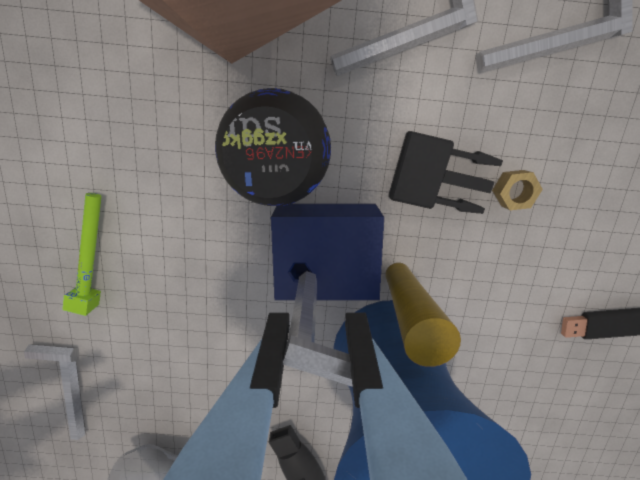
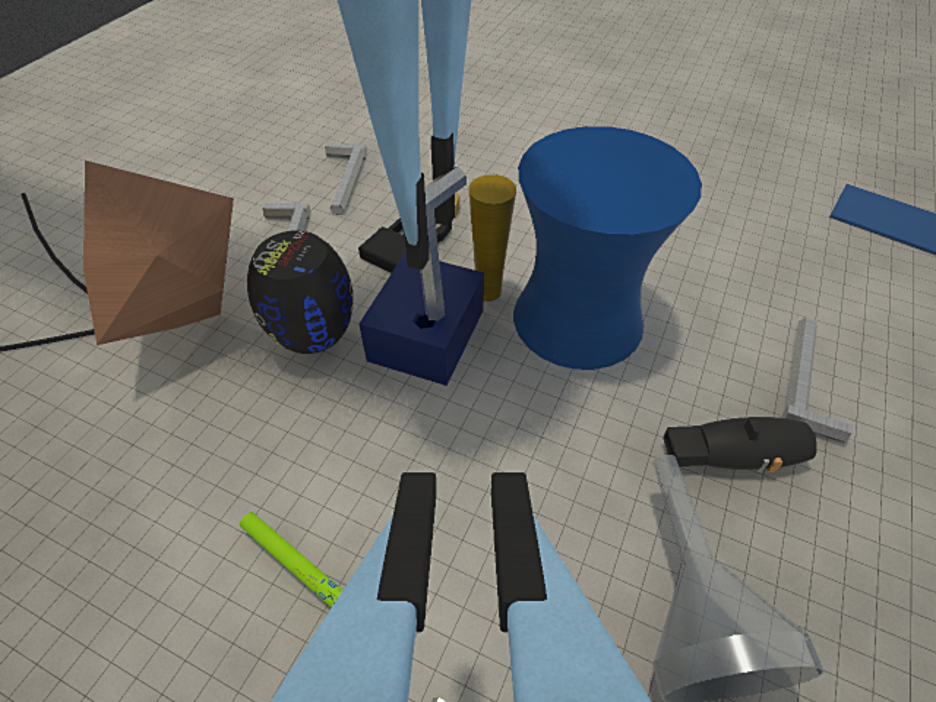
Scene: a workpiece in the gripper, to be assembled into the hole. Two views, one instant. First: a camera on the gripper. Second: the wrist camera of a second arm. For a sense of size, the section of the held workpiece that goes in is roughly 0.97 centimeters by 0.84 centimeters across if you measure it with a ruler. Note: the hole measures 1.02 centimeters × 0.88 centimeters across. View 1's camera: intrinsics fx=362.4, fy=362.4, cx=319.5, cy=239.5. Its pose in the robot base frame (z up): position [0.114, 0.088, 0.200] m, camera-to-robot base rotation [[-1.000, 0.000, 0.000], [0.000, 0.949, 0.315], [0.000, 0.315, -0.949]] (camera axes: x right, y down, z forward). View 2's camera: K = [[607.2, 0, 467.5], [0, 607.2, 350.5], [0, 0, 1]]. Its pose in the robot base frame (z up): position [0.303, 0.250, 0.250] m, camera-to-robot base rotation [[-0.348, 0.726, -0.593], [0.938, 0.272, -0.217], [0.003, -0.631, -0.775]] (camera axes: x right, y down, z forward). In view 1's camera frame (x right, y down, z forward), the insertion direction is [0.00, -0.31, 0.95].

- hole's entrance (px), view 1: x=299, y=272
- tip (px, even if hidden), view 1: x=308, y=279
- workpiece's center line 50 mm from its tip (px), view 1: x=302, y=329
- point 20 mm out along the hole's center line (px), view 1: x=297, y=290
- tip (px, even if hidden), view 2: x=435, y=314
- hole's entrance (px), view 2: x=425, y=319
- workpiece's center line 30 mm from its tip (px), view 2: x=429, y=269
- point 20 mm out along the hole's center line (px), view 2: x=423, y=290
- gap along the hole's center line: 1 mm
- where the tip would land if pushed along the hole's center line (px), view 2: x=435, y=315
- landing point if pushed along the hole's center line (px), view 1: x=308, y=279
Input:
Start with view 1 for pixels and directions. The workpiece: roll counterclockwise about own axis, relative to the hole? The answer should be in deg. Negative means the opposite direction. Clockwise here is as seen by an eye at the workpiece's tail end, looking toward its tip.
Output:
-20
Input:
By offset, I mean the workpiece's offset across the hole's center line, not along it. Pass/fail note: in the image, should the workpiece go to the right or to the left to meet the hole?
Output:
To the left
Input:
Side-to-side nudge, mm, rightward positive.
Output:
-5 mm
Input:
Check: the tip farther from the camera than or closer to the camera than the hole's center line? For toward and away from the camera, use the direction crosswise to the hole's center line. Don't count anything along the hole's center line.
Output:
farther
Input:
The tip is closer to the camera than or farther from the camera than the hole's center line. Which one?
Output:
farther
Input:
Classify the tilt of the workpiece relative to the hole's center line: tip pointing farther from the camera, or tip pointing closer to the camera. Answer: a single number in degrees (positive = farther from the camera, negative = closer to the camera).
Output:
3
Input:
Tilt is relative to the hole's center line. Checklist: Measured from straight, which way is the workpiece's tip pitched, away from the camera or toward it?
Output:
The tip is pitched 3° away from the camera.
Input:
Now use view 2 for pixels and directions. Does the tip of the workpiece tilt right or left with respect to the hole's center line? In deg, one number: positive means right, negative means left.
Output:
3
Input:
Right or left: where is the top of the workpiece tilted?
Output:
left
